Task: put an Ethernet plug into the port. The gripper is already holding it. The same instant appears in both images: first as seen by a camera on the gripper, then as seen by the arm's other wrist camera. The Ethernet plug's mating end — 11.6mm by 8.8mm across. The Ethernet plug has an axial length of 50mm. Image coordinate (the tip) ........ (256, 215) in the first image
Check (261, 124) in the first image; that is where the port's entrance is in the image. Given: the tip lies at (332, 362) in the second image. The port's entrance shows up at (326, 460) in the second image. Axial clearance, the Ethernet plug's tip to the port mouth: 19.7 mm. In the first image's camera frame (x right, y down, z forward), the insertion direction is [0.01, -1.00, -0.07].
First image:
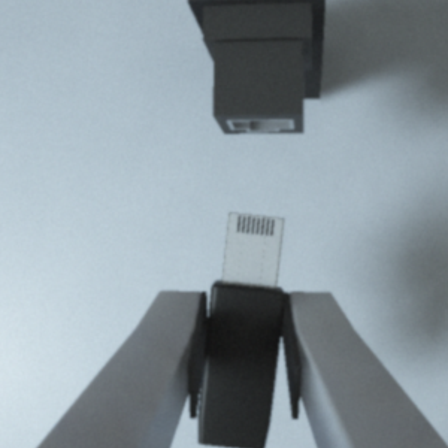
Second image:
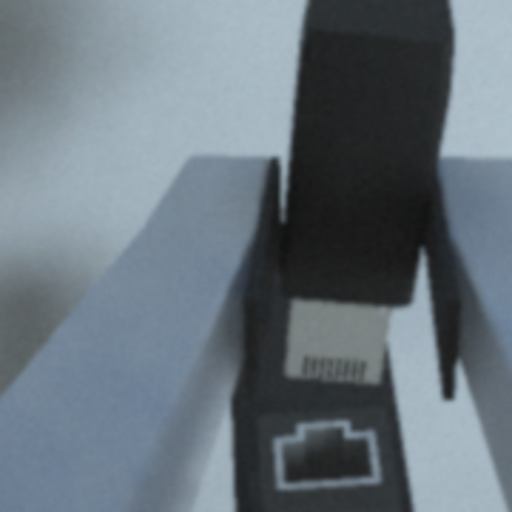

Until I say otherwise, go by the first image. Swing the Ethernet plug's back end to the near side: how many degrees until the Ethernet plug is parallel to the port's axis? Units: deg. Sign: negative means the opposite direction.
3
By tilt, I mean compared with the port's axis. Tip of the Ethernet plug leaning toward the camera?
Yes
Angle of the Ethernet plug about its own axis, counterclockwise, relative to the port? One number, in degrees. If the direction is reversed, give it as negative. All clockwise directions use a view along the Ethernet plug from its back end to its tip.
-6
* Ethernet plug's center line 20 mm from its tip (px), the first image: (246, 308)
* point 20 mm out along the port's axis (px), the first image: (260, 216)
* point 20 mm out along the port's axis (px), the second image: (325, 363)
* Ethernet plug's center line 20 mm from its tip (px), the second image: (349, 238)
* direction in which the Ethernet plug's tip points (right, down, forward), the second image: [-0.10, 0.80, 0.59]
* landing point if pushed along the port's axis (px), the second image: (333, 458)
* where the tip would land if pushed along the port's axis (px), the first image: (256, 125)
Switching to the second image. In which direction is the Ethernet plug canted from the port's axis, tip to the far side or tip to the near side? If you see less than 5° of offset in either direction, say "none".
none
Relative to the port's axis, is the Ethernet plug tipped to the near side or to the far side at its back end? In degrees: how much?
3° to the far side
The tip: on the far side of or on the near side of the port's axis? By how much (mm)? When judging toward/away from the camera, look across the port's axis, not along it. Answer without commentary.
0.3 mm to the far side
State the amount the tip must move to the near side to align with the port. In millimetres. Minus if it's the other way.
0.3
